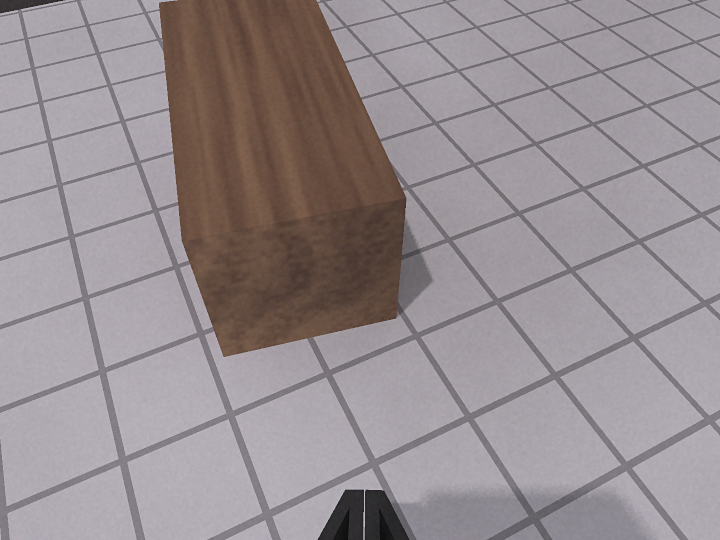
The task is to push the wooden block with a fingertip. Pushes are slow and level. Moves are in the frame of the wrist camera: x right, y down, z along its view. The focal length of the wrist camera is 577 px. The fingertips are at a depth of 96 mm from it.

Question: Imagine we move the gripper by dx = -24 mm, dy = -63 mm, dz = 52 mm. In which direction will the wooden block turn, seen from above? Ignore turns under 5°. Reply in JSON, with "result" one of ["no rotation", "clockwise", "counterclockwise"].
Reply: {"result": "no rotation"}

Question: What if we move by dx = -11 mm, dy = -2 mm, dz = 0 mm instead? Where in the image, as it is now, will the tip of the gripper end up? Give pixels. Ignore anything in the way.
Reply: (296, 493)

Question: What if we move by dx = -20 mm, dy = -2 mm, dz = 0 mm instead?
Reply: (243, 494)

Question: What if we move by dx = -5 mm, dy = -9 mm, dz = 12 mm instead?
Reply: (339, 429)
